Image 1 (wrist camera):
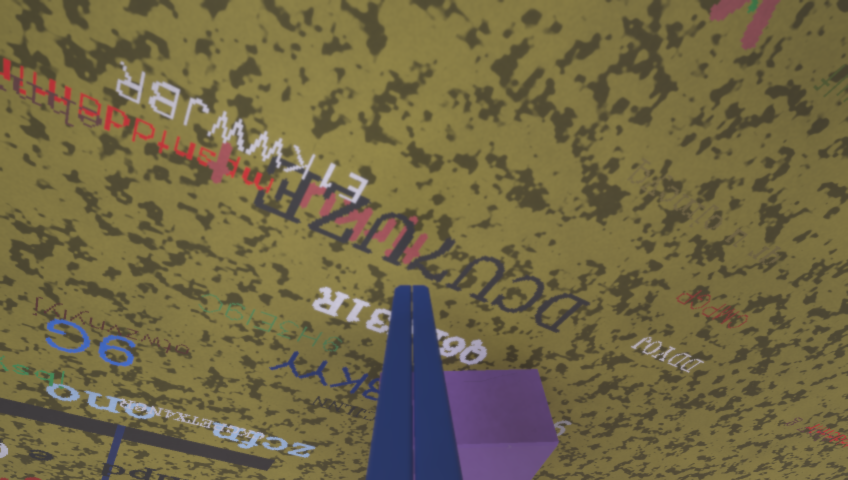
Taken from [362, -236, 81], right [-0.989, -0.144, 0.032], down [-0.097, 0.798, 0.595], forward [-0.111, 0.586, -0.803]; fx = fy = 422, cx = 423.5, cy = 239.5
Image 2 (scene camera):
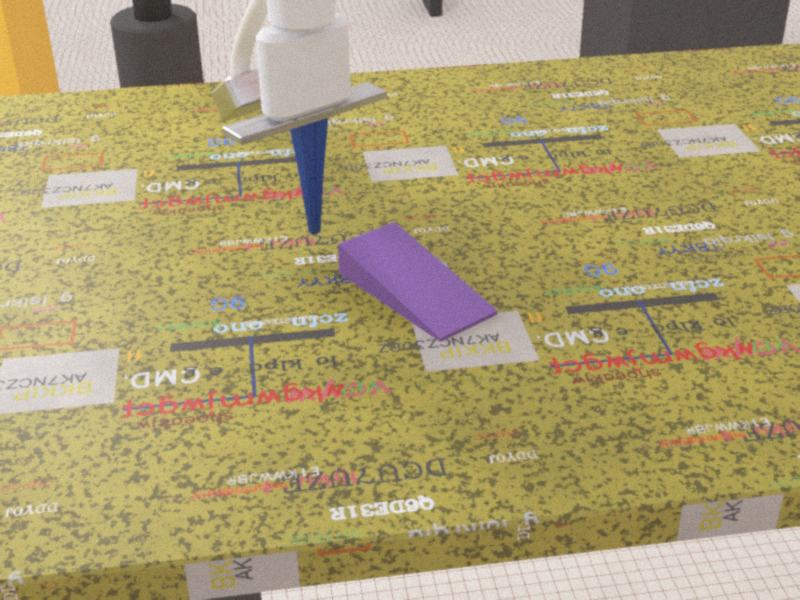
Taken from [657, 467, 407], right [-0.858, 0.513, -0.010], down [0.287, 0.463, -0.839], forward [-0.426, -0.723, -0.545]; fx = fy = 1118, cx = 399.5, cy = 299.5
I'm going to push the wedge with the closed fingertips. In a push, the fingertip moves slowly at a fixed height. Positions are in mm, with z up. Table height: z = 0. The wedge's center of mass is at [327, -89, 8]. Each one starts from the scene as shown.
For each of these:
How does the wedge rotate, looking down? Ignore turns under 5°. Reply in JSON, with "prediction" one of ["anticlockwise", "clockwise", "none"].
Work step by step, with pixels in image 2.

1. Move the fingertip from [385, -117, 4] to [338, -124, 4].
Center of mass: [402, 274]
Path: [307, 284] to [364, 261]
Looking along the push, its line passes 36 mm left of the center of mass.
Pushing on the left turns it clockwise.
Answer: {"prediction": "clockwise"}

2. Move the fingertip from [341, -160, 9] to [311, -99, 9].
Center of mass: [402, 274]
Path: [334, 234] to [414, 260]
Looking along the push, its line passes 19 mm left of the center of mass.
Pushing on the left turns it clockwise.
Answer: {"prediction": "clockwise"}

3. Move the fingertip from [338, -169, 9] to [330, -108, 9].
Center of mass: [402, 274]
Path: [332, 228] to [385, 262]
The line of the push goes through the center of mass.
That leaves almost no lever to turn it.
Answer: {"prediction": "none"}

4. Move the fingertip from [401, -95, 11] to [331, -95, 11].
Center of mass: [402, 274]
Path: [300, 298] to [393, 269]
Looking along the push, its line passes 6 mm left of the center of mass.
Pushing on the left turns it clockwise.
Answer: {"prediction": "clockwise"}

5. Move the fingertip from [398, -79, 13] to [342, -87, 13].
Center of mass: [402, 274]
Path: [315, 305] to [384, 275]
The line of the push goes through the center of mass.
That leaves almost no lever to turn it.
Answer: {"prediction": "none"}
